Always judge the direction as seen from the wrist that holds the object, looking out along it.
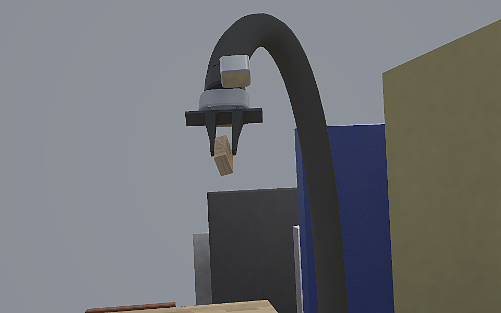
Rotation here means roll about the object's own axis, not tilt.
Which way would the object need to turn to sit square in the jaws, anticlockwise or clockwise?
anticlockwise
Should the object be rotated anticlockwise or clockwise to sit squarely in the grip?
anticlockwise
